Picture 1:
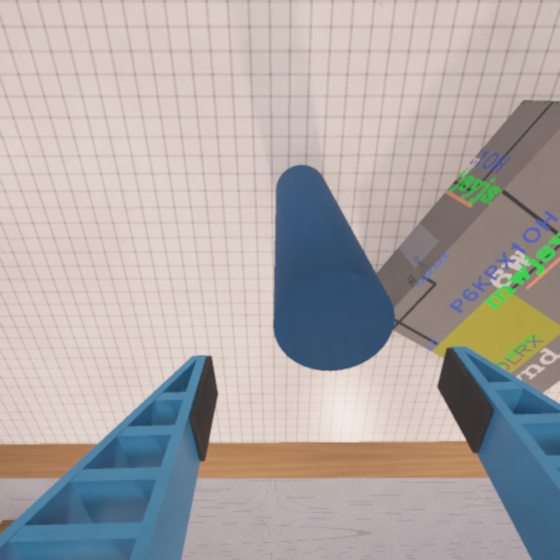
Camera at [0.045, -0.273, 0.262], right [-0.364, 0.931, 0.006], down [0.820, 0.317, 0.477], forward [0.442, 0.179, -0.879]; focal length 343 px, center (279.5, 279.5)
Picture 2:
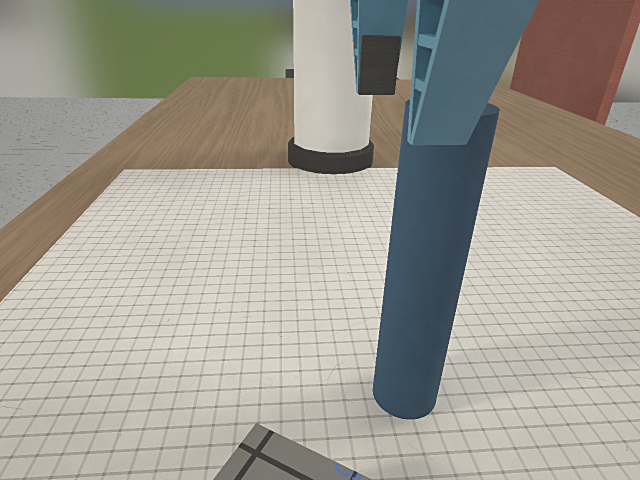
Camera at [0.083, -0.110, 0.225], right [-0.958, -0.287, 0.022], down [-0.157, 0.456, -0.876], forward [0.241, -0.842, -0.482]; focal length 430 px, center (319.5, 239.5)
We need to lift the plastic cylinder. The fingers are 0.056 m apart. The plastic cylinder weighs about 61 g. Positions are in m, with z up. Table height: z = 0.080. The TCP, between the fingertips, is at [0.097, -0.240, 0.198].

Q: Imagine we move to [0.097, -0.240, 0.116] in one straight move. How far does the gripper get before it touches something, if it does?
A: About 0.055 m

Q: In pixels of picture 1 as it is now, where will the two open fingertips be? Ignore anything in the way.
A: [243, 246] and [366, 242]

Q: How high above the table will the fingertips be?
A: 0.036 m

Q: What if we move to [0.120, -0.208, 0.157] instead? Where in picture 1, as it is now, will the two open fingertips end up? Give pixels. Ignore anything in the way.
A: [292, 364] and [432, 359]

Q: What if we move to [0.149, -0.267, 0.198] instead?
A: [79, 470] and [264, 464]

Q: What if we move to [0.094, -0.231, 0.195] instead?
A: [254, 366] and [472, 359]

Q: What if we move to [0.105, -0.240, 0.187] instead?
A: [213, 368] and [408, 362]

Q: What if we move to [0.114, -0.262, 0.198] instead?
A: [115, 397] and [331, 390]

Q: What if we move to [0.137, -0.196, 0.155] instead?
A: [301, 396] and [431, 392]

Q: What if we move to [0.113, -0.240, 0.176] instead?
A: [211, 362] and [383, 356]

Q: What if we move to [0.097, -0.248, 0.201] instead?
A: [180, 375] and [416, 367]
